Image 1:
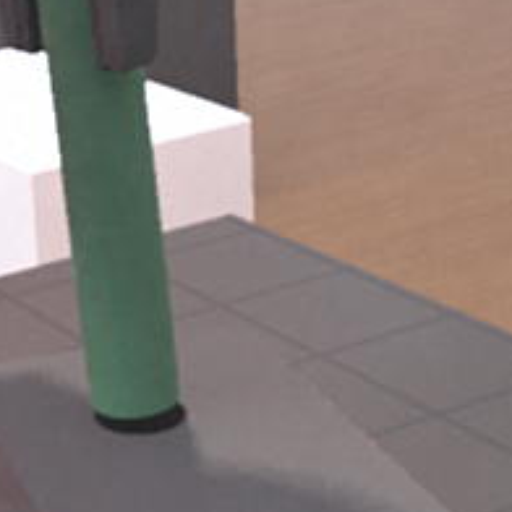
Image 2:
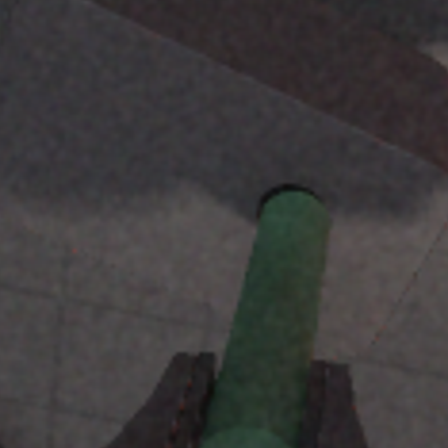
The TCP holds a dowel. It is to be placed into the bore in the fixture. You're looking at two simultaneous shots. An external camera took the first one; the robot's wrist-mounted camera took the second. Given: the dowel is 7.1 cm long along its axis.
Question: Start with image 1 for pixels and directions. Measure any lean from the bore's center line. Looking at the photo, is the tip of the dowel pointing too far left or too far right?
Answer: It's pointing too far right.
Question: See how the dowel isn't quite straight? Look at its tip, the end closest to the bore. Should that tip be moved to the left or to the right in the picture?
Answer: Left
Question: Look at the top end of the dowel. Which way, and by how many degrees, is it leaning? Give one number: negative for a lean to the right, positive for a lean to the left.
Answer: +3°
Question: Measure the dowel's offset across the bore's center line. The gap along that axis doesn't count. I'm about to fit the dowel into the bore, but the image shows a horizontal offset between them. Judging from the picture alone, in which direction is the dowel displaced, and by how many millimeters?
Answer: Left, 0.6 mm.
